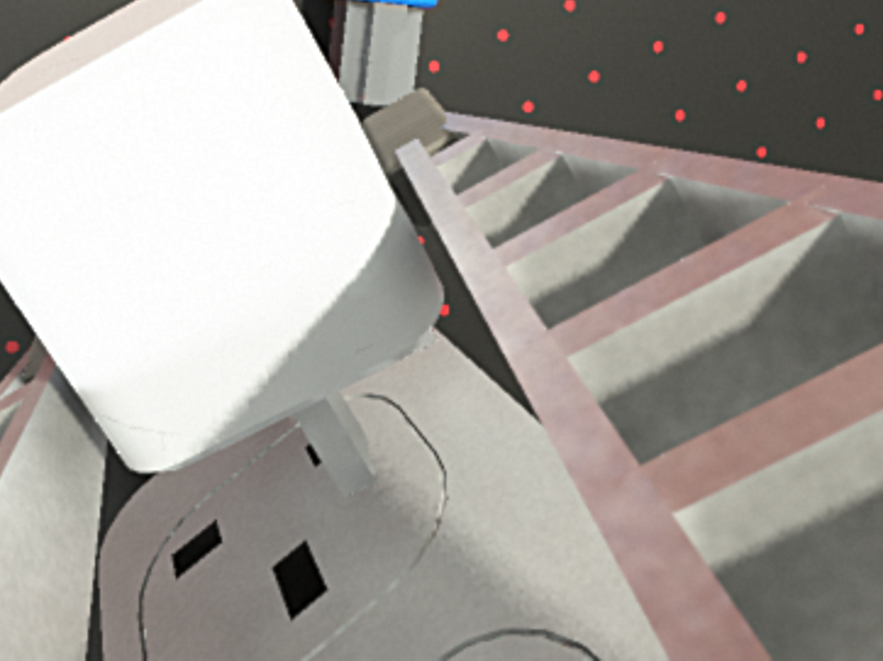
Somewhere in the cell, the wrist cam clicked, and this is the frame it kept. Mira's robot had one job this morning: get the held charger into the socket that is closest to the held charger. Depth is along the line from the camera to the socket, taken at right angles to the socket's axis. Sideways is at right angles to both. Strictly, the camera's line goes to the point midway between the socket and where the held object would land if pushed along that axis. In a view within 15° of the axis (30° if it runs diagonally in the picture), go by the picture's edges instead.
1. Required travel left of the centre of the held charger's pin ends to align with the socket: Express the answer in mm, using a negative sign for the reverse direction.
14.1

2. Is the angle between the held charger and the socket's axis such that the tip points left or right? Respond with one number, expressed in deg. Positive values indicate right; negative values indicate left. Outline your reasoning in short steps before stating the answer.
Tip at (349, 427)
50 mm back along its center line: (138, 79)
If it were straight, that would be at (104, 99)
The difference has a component of 38.4 px right
At about 9.09 px/mm, that's 38.4 / 9.09 = 4.2 mm
Its back end leans asin(4.2 / 50) = 5° that way, so its tip points left
Answer: -5

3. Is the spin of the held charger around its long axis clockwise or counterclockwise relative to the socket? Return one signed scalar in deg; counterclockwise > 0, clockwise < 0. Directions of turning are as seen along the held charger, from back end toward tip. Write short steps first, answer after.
Across its tip, its midline runs from (247, 477) to (453, 376)
Matched to the socket, that would run from (250, 494) to (444, 362)
So it's rolled about 14° clockwise
Answer: -14

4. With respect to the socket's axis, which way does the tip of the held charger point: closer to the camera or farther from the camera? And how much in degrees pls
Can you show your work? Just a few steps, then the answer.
If it were straight, the held charger would be seen about 58° from end-on
It's seen about 56° from end-on
Its back end leans 58 - 56 = 2° closer to the camera, so its tip points farther from the camera
Answer: farther, 2°
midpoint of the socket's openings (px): (282, 537)
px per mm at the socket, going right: 8.8
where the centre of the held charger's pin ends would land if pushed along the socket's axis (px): (370, 455)
